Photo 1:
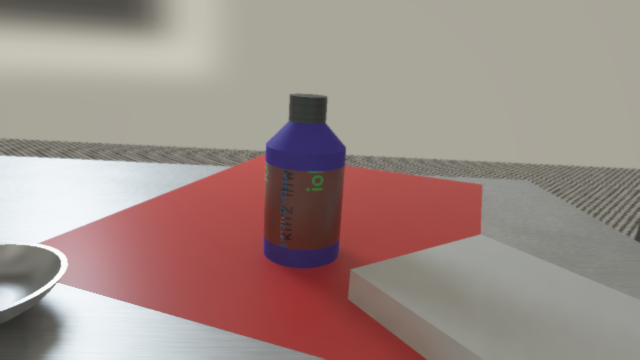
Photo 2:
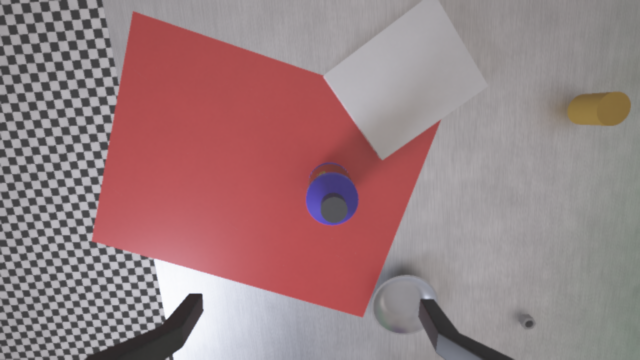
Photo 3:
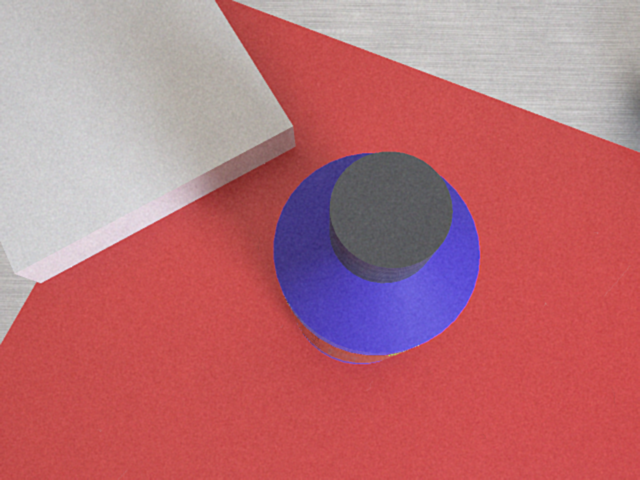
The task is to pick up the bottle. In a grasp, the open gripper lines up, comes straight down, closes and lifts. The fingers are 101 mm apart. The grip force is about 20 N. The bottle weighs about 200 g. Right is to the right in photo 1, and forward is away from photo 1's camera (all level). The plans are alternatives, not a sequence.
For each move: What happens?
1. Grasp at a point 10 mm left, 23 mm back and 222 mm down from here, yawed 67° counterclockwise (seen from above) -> It's held firmly, and lifts cleanly.
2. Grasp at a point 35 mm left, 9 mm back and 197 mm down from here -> The fingers miss it, and close on air.
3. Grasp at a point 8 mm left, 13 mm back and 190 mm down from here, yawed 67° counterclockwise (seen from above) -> It's held firmly, and lifts cleanly.
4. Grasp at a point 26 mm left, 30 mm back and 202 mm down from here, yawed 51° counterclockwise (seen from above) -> It slips out as the fingers close.
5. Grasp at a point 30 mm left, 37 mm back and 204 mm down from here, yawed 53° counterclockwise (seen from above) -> The fingers miss it, and close on air.
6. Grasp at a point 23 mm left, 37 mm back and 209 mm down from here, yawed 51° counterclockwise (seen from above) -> It slips out of the fingers as they lift.
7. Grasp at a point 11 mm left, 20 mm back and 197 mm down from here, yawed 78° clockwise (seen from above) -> It's held firmly, and lifts cleanly.
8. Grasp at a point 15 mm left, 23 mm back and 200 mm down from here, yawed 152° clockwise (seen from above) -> It's held firmly, and lifts cleanly.
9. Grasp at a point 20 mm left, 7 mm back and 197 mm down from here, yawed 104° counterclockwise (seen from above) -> It slips out of the fingers as they lift.
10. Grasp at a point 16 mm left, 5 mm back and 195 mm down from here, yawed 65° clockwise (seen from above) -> It slips out as the fingers close.
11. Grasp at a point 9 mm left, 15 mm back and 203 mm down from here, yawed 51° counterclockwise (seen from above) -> It's held firmly, and lifts cleanly.
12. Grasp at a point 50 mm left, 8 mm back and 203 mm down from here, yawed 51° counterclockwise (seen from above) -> A finger hits the bottle on the way in.
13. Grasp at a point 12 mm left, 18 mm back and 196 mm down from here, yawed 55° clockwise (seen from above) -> It's held firmly, and lifts cleanly.
